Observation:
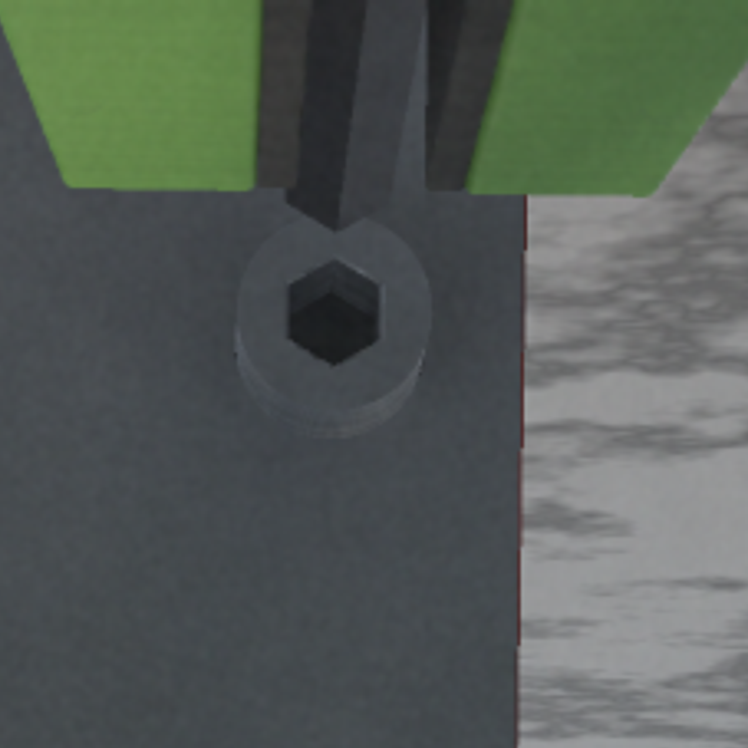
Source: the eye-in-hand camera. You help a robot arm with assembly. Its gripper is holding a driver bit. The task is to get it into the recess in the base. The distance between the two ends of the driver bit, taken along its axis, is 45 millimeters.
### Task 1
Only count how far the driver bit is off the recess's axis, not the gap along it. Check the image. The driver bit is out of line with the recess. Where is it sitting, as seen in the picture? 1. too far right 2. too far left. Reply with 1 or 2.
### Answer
2

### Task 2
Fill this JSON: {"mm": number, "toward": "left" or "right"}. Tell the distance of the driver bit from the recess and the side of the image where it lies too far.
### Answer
{"mm": 1, "toward": "left"}
